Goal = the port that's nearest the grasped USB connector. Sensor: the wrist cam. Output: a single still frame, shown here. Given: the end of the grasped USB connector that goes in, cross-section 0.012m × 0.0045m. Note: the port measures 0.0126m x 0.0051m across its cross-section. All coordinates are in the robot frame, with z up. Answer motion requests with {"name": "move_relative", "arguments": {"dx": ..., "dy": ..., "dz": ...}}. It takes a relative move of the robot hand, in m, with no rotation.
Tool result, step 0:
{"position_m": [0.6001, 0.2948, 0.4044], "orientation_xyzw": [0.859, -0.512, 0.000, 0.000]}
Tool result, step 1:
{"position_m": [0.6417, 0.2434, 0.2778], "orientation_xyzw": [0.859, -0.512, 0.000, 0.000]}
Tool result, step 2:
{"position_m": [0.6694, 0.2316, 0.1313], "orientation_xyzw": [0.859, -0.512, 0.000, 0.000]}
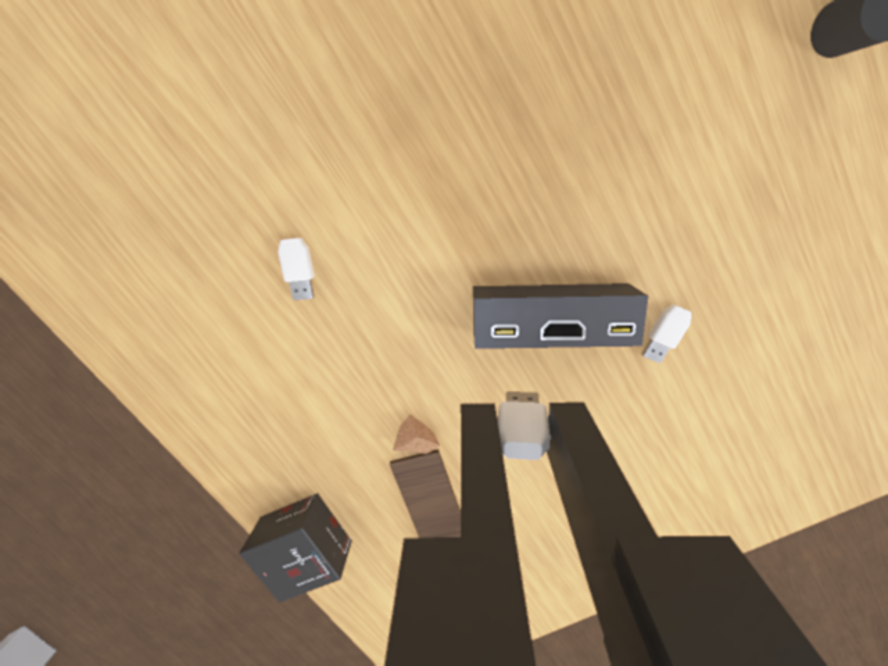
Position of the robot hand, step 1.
[0.6417, 0.2434, 0.2778]

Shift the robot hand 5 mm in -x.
{"name": "move_relative", "arguments": {"dx": -0.0050, "dy": 0.0000, "dz": 0.0000}}
